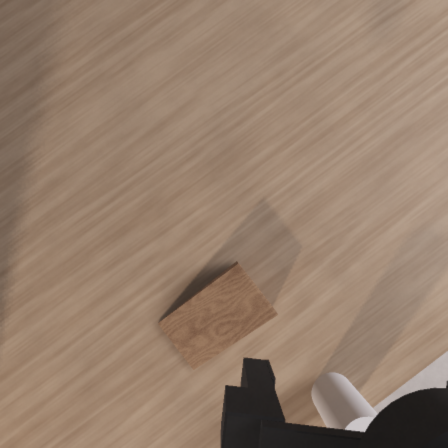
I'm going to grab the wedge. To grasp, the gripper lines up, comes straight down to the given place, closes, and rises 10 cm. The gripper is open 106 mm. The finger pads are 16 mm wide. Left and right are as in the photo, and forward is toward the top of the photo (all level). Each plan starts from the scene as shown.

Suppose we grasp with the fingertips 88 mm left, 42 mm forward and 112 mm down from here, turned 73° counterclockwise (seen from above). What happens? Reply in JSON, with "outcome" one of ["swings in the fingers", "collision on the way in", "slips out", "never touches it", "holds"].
{"outcome": "slips out"}

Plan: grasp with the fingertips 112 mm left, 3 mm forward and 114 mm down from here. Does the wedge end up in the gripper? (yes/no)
no

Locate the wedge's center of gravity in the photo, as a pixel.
(226, 308)
